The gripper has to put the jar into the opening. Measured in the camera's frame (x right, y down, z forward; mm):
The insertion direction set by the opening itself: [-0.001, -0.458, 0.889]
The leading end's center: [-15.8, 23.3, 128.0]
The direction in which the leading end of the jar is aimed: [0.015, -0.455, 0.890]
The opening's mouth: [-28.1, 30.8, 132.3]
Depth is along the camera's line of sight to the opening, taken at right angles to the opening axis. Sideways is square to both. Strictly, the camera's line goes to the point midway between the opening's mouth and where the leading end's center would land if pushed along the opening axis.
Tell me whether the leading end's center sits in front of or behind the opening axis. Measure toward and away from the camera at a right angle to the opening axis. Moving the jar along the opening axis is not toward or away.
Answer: in front
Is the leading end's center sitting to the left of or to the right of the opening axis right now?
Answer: right
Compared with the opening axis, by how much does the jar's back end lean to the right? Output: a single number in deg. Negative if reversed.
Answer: -1
